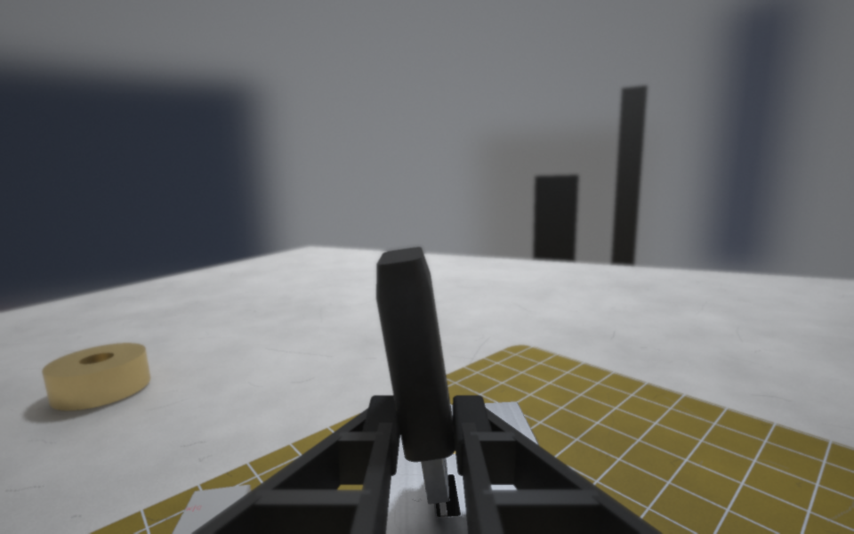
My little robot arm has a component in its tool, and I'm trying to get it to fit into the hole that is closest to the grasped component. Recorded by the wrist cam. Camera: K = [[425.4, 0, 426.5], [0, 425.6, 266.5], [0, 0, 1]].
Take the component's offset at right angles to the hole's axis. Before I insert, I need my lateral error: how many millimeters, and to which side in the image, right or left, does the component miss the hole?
1.7 mm, left
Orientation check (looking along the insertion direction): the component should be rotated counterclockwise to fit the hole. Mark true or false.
True
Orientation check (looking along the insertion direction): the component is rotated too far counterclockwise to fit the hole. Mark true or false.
False
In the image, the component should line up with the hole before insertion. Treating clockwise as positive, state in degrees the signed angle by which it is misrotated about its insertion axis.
+3°
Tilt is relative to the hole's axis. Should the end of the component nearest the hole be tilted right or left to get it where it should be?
left
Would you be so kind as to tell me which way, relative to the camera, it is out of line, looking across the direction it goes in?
Away from the camera
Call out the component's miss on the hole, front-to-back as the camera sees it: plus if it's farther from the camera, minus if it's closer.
+0.8 mm
